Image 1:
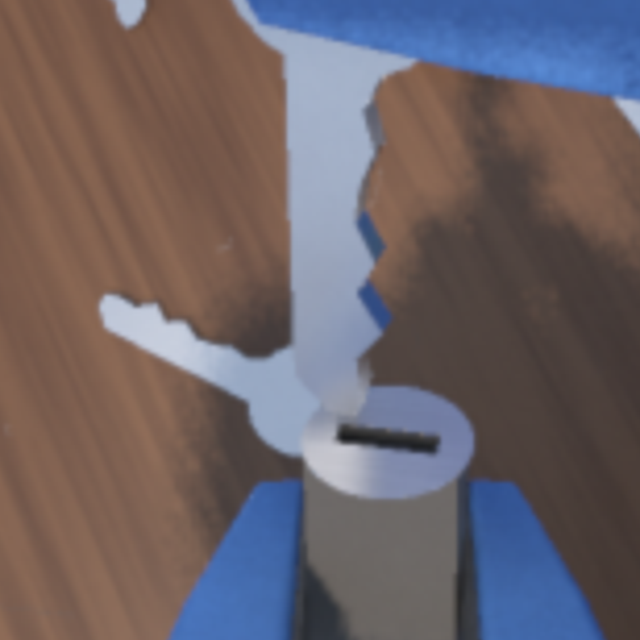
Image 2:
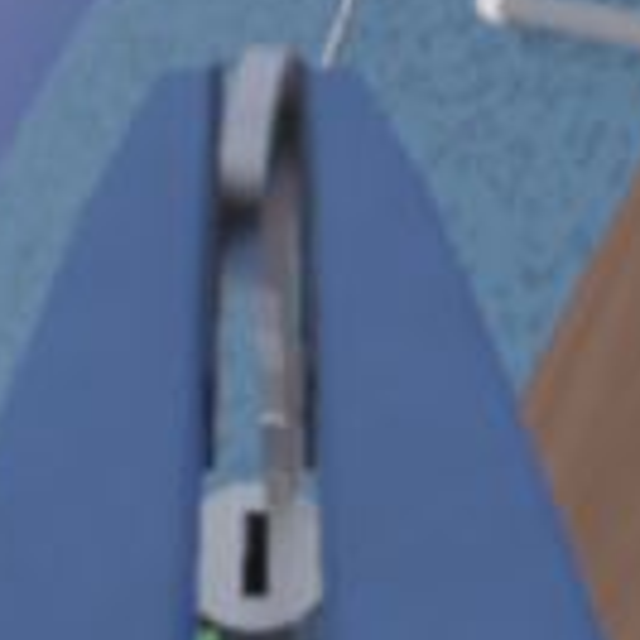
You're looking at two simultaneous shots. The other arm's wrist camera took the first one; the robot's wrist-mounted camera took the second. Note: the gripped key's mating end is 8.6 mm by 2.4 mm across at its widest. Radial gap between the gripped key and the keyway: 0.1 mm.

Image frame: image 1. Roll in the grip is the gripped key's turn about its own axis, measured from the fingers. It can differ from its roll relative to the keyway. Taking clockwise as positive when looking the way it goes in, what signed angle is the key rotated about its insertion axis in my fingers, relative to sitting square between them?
10.6°
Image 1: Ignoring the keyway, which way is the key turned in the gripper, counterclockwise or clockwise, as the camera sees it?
It's turned clockwise in the gripper.
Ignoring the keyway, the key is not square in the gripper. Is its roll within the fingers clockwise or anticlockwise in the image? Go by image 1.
Clockwise
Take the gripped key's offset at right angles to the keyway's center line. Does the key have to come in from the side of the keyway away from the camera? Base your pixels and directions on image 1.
Yes
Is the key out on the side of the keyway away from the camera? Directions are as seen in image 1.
Yes
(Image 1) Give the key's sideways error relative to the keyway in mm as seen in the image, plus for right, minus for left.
-3 mm
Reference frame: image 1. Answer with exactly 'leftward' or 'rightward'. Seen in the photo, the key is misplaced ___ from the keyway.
leftward
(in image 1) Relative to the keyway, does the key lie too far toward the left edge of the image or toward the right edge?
It lies too far toward the left edge.
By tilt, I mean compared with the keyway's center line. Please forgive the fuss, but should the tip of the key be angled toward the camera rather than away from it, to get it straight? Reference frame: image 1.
Yes
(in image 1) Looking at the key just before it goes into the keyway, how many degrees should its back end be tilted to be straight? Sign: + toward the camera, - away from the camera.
-2.8°
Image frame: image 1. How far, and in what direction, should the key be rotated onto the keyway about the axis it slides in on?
10.6 degrees counterclockwise
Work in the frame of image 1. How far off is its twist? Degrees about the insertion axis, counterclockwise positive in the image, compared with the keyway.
-10.6
